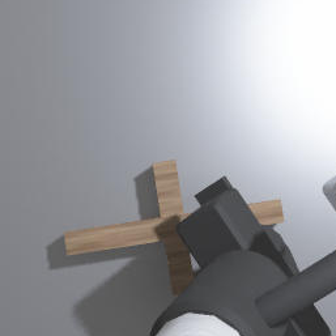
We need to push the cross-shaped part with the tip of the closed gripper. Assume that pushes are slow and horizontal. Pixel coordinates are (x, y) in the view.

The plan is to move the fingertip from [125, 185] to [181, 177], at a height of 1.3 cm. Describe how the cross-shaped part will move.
It slides, and turns clockwise by about 20° (seen from above).
